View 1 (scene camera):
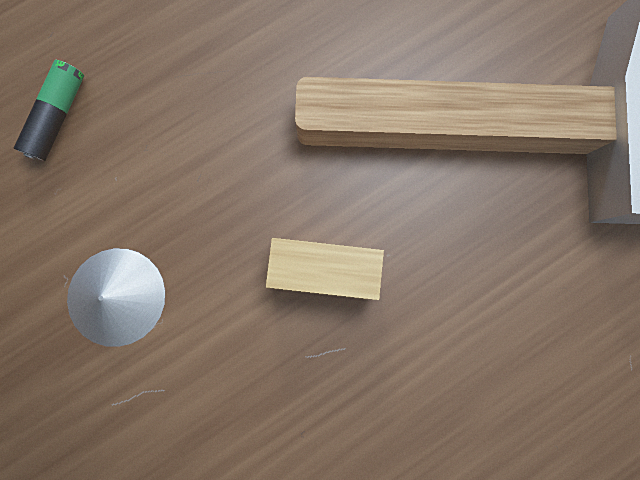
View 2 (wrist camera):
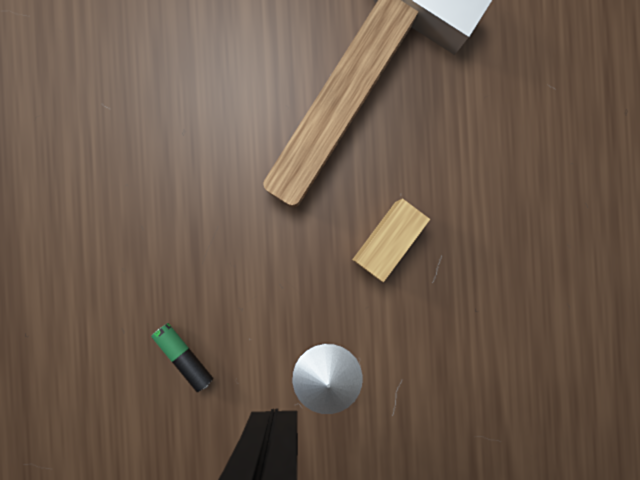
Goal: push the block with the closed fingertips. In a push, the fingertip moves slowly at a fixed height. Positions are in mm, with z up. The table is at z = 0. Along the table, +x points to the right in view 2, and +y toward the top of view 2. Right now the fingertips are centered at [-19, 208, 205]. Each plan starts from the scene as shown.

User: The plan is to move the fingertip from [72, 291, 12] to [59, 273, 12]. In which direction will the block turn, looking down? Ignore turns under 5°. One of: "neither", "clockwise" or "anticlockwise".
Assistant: neither

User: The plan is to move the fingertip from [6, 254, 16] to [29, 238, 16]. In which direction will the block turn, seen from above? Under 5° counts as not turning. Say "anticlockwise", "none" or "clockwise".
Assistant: anticlockwise

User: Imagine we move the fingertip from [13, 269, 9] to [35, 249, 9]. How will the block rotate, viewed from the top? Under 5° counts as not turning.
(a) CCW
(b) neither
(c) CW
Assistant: a

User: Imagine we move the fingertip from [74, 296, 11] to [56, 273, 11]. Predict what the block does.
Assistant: It slides along with almost no turn.

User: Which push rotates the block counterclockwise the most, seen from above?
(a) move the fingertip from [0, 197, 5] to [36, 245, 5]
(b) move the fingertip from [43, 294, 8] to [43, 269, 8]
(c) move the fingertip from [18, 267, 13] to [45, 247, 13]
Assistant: (c)

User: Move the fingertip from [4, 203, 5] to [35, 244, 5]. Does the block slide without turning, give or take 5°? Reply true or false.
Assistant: true

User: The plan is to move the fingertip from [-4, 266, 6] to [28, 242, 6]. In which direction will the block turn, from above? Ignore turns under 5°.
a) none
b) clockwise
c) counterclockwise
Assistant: c

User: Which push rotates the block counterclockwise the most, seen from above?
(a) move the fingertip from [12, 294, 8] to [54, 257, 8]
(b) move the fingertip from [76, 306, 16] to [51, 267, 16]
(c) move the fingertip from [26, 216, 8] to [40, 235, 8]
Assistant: (c)

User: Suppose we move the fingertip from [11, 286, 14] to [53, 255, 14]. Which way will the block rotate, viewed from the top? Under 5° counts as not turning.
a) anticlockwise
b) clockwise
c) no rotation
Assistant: b

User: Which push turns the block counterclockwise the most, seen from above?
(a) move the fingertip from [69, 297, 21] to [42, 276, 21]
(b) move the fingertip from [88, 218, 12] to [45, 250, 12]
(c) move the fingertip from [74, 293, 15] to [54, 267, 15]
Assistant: (a)
